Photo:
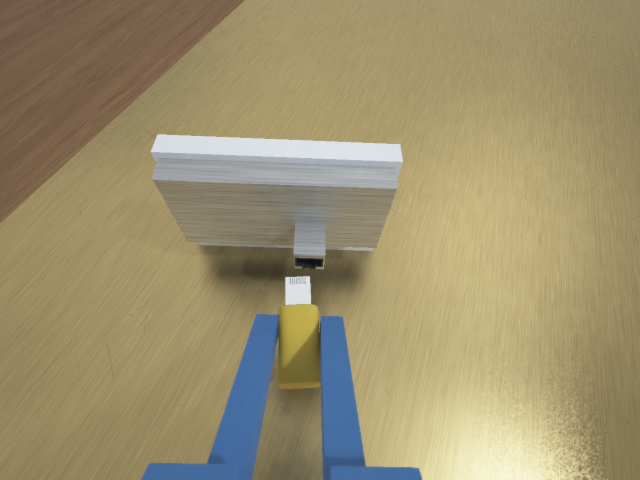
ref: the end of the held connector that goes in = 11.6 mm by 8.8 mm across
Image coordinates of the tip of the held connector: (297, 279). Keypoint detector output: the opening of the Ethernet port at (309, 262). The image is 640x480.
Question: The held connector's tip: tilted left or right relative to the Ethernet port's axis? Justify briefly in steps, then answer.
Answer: Tip at (297, 279)
30 mm back along its center line: (299, 342)
If it were straight, that would be at (294, 342)
The difference has a component of 5.1 px right
At about 2.31 px/mm, that's 5.1 / 2.31 = 2.2 mm
Its rear end leans asin(2.2 / 30) = 4° that way, so its tip points left
=> Left
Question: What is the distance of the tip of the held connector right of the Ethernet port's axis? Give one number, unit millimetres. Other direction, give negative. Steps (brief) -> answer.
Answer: Tip at (297, 279), Ethernet port at (309, 262)
Gap along the axis ≈ 8.6 mm
Pushed straight in, it lands at (298, 263)
Its miss has a component of 10.4 px left
Scale that way ≈ 2.03 px/mm
Offset = 10.4 / 2.03 = 5.1 mm
=> -5.1
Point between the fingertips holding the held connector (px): (299, 323)
